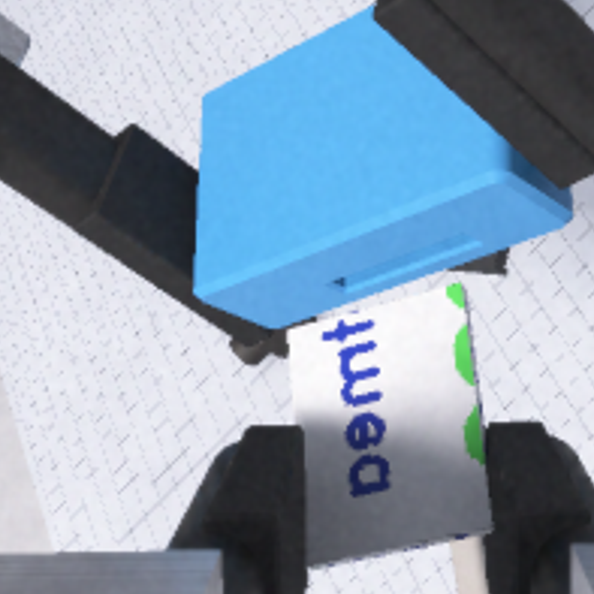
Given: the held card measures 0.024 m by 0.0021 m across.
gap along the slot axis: 17 mm
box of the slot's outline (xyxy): [329, 235, 477, 292]
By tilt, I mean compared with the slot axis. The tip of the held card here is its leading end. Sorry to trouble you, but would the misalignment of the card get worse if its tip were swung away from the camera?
Yes
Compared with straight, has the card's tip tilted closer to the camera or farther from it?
Farther from the camera.
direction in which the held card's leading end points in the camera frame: [-0.10, -0.91, 0.41]
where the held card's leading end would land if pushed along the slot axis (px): x=374, y=190
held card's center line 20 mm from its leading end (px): x=390, y=455
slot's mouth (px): x=401, y=265
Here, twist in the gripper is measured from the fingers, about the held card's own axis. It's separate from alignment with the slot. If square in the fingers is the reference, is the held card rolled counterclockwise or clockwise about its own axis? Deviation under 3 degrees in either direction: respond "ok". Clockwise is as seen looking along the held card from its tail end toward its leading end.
counterclockwise
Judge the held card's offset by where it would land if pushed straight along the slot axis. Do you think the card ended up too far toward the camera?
Yes
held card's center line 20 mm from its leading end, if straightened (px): x=377, y=459
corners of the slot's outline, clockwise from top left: x=329, y=284, x=462, y=235, x=477, y=244, x=345, y=292
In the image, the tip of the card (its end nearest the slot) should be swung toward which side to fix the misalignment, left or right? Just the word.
right
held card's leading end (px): x=375, y=308
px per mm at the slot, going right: 6.7
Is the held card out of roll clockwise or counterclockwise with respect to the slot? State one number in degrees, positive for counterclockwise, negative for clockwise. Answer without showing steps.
-17.5
